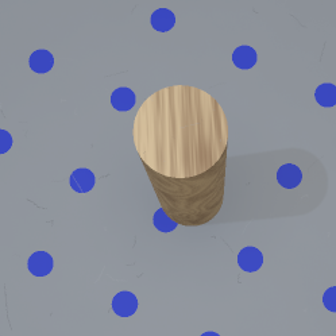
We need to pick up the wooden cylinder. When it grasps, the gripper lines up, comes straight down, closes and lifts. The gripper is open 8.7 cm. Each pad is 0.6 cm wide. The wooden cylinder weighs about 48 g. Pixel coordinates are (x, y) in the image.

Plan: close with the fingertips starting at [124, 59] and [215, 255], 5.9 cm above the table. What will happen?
It's held firmly, and lifts cleanly.
